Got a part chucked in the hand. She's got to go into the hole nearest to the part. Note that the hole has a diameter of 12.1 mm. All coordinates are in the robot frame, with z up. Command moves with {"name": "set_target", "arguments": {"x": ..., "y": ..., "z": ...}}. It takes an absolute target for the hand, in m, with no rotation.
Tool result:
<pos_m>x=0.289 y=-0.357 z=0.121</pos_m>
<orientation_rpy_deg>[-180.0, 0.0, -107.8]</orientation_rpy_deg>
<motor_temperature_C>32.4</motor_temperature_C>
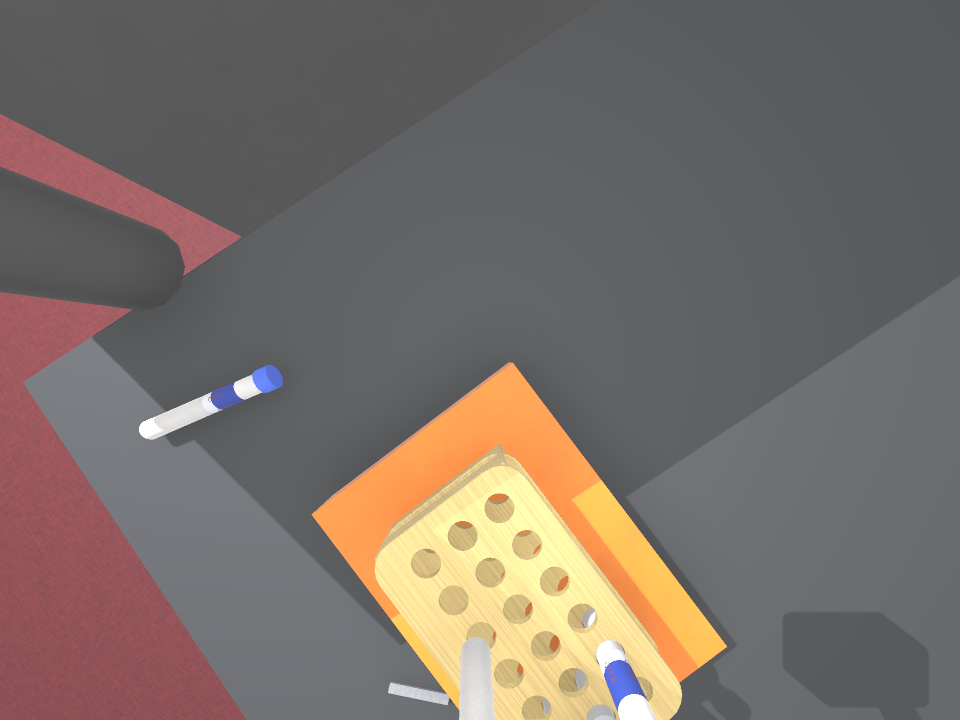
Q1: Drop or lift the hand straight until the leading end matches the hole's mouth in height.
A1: {"name": "set_target", "arguments": {"x": 0.289, "y": -0.357, "z": 0.112}}

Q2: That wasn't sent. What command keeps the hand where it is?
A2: {"name": "set_target", "arguments": {"x": 0.289, "y": -0.357, "z": 0.121}}
